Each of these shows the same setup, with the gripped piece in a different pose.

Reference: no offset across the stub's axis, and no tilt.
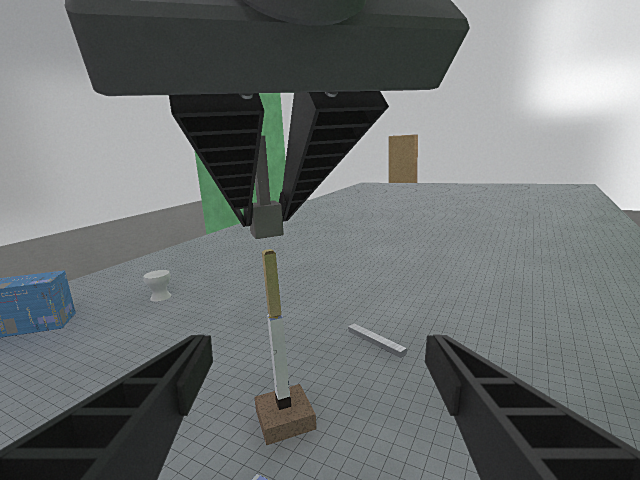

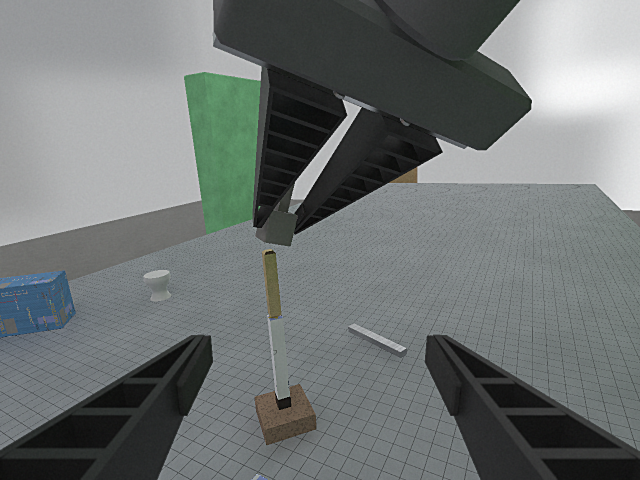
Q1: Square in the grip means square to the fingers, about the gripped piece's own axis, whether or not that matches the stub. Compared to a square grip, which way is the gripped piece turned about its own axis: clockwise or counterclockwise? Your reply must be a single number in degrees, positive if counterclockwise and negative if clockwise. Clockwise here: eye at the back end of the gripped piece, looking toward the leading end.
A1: 0
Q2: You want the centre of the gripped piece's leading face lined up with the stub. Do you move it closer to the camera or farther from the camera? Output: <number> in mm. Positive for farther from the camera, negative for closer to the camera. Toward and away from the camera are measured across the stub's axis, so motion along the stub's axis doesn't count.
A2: 8
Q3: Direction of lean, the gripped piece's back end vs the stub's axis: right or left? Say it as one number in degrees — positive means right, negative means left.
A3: 18
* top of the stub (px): (268,250)
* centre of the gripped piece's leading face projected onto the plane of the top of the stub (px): (273,253)
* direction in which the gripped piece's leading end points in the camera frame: [-0.24, 0.96, 0.12]
